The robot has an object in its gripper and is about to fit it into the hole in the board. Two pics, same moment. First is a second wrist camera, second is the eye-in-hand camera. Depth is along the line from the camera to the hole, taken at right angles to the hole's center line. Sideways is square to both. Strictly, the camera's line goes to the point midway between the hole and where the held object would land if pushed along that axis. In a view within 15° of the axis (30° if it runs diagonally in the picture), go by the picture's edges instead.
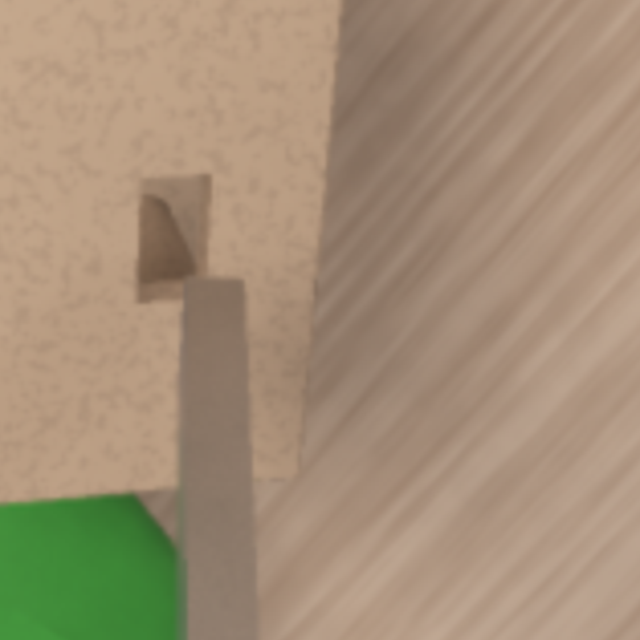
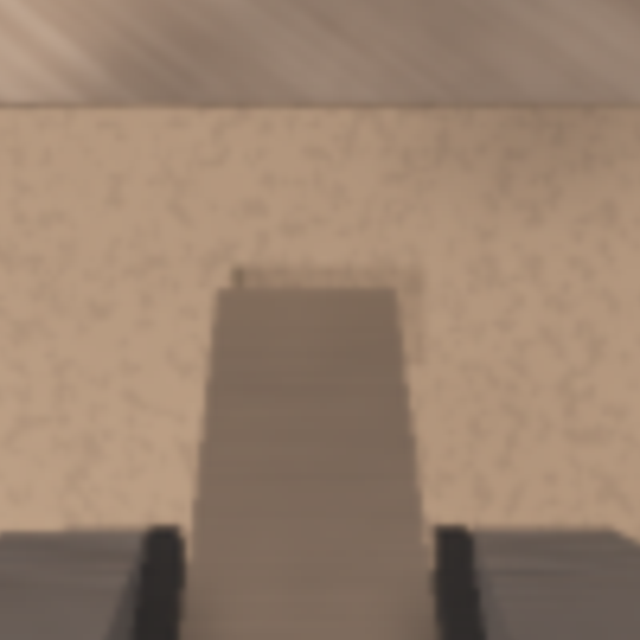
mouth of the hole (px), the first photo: [173, 240]
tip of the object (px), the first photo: [210, 331]
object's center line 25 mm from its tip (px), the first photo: [215, 590]
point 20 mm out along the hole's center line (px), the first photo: [243, 389]
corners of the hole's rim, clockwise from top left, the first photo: [140, 178], [212, 174], [205, 299], [135, 303]
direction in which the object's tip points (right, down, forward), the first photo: [-0.01, -0.69, 0.73]
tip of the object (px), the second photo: [306, 327]
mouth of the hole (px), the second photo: [329, 315]
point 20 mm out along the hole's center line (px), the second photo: [288, 323]
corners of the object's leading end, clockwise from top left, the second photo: [216, 288], [396, 287], [396, 366], [217, 367]
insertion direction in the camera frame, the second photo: [0.11, 0.04, 0.99]
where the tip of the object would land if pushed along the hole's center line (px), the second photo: [331, 322]
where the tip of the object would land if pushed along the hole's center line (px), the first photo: [168, 241]

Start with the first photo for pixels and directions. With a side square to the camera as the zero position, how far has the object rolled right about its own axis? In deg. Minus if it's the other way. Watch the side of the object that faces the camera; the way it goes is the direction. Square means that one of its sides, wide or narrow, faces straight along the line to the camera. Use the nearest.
5

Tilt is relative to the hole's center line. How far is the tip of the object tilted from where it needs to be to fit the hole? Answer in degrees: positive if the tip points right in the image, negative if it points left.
+14°

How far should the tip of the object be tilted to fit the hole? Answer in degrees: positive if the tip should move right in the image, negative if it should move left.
-14°
